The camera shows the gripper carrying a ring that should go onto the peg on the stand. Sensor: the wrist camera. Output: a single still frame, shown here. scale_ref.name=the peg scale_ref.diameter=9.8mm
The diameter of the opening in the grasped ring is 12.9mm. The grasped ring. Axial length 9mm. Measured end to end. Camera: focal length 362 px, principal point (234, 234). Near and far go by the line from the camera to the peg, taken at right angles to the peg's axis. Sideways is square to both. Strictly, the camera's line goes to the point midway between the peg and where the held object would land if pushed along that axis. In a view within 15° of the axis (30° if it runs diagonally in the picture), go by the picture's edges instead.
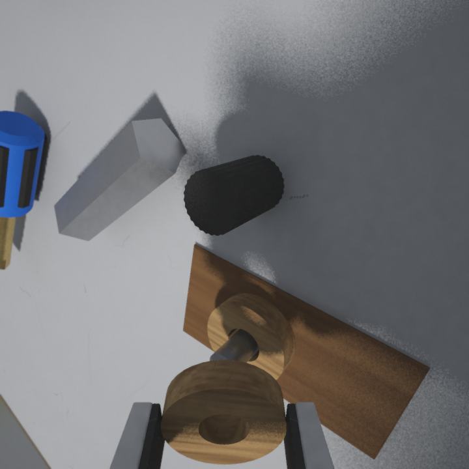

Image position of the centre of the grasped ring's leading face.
(224, 399)
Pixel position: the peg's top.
(221, 367)
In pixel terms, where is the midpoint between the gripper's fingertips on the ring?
(224, 420)
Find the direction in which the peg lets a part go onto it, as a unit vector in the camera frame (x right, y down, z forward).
[0.56, -0.31, 0.77]
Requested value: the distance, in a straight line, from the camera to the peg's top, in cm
12.4 cm
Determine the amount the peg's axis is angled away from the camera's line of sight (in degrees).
54°
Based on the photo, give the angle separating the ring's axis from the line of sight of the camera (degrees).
54°
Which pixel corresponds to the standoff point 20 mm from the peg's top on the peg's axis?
(179, 409)
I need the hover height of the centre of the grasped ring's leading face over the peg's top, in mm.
13.5 mm
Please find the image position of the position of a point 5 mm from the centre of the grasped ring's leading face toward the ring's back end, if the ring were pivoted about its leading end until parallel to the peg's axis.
(213, 412)
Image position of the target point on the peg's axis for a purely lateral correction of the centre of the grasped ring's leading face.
(194, 394)
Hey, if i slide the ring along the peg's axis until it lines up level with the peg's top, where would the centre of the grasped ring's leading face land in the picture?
(250, 369)
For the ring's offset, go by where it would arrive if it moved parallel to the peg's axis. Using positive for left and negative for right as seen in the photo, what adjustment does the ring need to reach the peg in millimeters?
+7.0 mm
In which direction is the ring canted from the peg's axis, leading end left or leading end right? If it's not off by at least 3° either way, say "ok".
left
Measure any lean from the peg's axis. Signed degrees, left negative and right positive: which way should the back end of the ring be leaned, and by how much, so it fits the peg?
-33°
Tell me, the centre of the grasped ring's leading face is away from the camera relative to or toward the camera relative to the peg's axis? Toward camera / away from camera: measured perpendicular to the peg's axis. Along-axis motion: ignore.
toward
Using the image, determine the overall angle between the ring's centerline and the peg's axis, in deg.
35°
